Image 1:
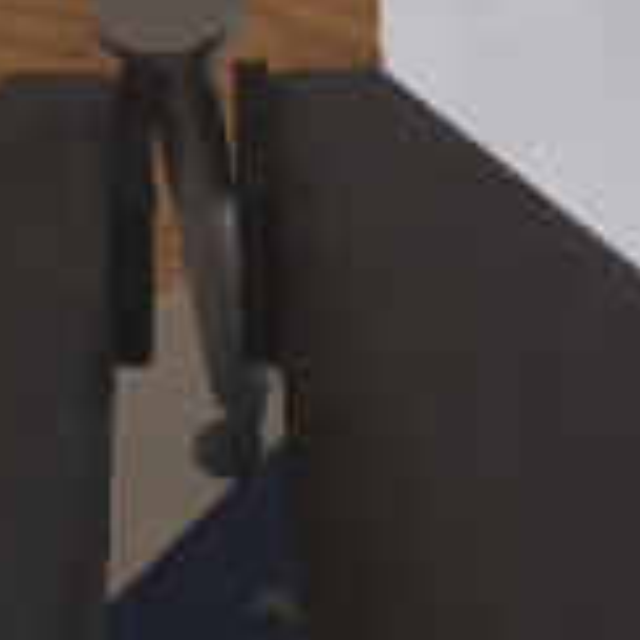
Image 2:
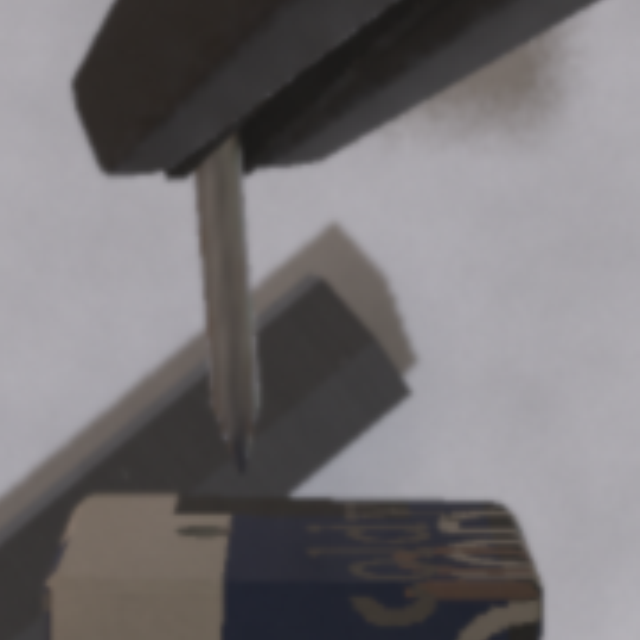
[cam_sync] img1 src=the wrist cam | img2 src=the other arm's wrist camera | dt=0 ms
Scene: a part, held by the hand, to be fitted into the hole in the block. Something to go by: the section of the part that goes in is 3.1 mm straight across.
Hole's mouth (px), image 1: (229, 448)
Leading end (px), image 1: (252, 440)
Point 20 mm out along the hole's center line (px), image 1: (228, 203)
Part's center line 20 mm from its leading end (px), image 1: (203, 190)
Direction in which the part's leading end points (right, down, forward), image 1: [0.12, 0.70, 0.70]
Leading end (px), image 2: (241, 472)
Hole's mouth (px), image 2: (204, 531)
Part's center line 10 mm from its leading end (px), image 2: (229, 318)
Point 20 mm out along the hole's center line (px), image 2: (207, 218)
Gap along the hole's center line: 4 mm
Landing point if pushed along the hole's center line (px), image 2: (240, 535)
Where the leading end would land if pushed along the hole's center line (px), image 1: (252, 487)
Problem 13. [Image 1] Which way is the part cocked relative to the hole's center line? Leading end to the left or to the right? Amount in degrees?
6.5 degrees right
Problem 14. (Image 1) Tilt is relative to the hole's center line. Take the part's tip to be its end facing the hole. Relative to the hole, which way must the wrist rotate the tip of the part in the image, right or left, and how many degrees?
Left, 6.5 degrees
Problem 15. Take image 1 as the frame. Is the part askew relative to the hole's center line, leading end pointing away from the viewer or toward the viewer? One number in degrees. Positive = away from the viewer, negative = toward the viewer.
0.0
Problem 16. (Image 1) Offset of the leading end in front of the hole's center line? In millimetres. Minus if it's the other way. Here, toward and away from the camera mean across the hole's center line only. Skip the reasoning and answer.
+2
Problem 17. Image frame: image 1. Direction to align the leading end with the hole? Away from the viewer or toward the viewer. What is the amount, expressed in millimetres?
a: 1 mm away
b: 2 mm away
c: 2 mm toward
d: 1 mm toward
b
